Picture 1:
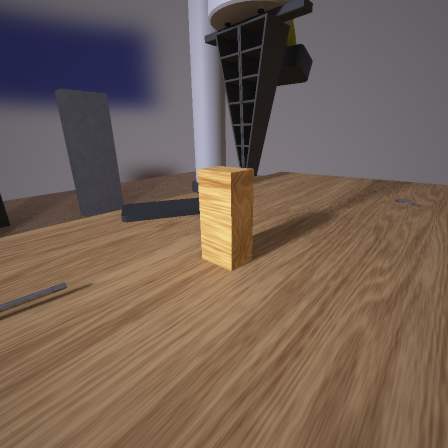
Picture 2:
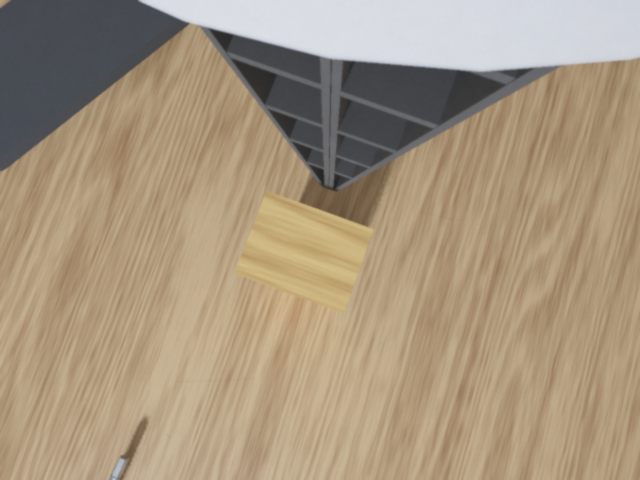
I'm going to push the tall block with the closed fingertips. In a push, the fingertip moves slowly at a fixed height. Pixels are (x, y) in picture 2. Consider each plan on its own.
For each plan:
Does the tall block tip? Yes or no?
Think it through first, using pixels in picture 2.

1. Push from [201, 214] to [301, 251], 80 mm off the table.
Center of mass: [308, 259]
The push is 80 mm up, and the edge of the base is 20 mm past the center of mass.
Tipping takes table friction over about 0.2, and most tables have more.
Answer: Yes

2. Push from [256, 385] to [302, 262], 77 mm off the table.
Center of mass: [308, 259]
The push is 77 mm up, and the edge of the base is 15 mm past the center of mass.
Tipping takes table friction over about 0.2, and most tables have more.
Answer: Yes
